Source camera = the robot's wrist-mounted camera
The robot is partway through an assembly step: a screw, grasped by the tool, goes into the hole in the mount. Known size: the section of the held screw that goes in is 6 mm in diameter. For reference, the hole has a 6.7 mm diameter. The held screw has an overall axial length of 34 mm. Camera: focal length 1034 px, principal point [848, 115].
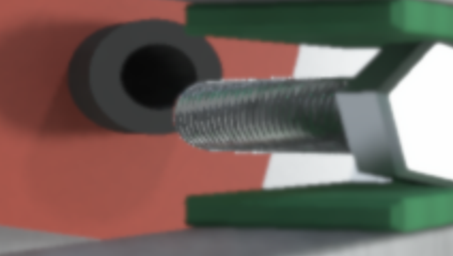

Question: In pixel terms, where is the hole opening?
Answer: [159, 76]

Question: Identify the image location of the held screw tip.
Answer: [209, 116]

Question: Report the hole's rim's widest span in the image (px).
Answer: 78 px

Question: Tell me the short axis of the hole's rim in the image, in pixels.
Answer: 67 px

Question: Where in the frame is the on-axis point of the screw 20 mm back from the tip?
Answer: [340, 115]

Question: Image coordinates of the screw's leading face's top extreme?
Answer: [207, 82]

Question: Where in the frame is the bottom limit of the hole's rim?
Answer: [161, 110]

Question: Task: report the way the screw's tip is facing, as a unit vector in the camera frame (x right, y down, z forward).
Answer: [-0.83, 0.00, 0.56]

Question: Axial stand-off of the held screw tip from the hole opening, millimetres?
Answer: 21.5 mm

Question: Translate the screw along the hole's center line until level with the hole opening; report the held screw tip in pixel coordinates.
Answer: [126, 116]

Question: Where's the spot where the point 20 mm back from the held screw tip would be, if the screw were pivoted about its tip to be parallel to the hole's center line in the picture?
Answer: [315, 116]

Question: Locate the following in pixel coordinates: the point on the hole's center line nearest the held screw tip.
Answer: [246, 71]

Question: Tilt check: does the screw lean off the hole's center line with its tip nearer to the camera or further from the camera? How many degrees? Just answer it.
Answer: Nearer, 5°

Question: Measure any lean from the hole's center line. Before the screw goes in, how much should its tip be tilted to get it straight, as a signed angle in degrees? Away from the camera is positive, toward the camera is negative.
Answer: +5°

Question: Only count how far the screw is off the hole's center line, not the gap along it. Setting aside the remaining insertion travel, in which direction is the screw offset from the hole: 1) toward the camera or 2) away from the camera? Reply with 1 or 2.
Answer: 1

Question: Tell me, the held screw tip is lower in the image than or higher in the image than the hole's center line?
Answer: Lower
